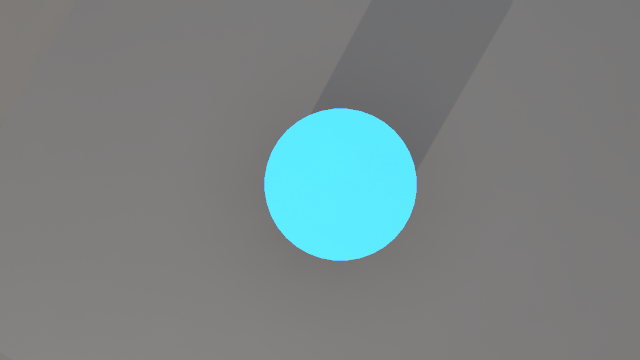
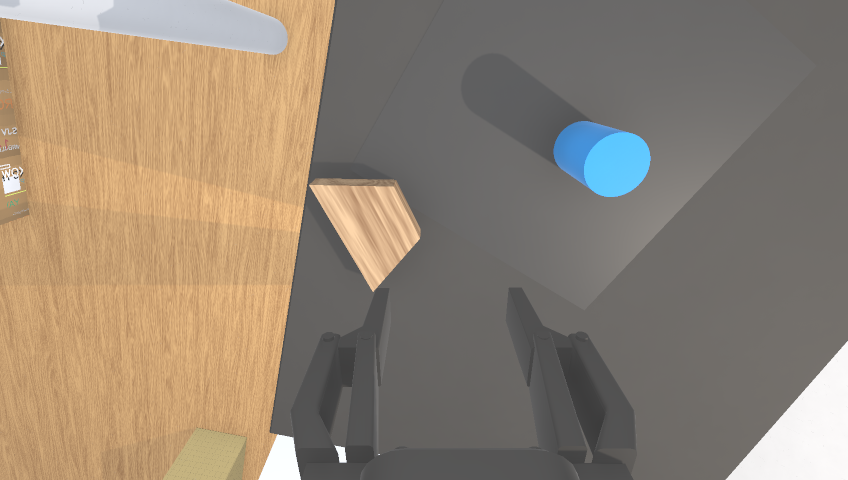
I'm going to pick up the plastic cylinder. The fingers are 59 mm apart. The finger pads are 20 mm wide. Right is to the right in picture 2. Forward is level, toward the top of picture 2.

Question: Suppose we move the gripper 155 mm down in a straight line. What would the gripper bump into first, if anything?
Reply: The trapezoidal block
